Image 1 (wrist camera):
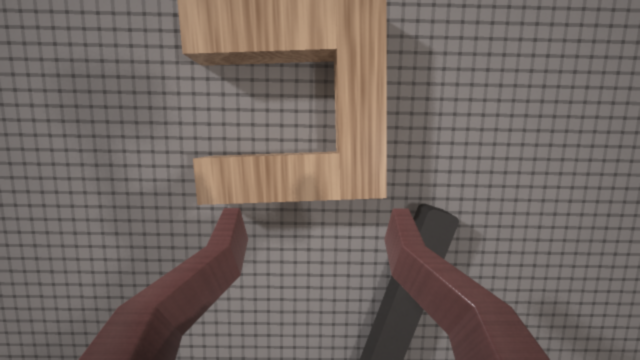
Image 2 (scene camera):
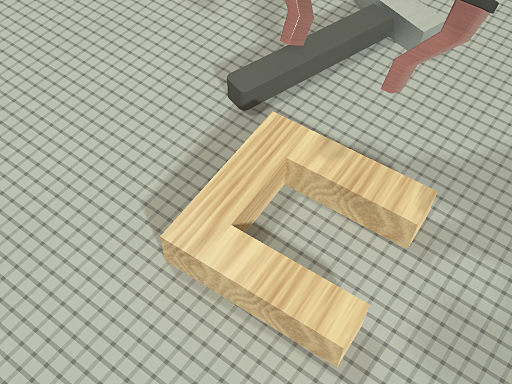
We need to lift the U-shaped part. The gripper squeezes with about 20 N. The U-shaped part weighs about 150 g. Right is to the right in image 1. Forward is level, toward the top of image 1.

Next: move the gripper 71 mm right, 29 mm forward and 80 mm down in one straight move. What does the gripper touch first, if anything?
The U-shaped part

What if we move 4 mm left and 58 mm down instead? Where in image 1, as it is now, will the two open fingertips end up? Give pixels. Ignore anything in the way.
[262, 195] and [358, 196]
